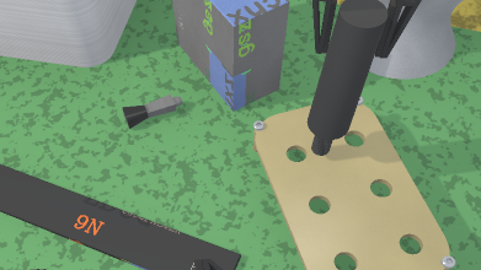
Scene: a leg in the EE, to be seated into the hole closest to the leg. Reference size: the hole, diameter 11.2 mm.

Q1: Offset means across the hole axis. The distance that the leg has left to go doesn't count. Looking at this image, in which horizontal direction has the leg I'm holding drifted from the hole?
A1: To the right.
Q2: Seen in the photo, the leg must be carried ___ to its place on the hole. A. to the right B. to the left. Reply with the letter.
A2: B
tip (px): [320, 148]
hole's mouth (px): [296, 153]
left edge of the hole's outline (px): [286, 151]
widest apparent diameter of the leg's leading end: 18 px
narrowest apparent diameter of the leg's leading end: 14 px
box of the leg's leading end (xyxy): [311, 141, 329, 156]
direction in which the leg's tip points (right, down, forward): [0.02, 0.46, 0.89]
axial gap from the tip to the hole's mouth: 6 mm
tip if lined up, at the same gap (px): [297, 147]
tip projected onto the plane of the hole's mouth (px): [318, 155]
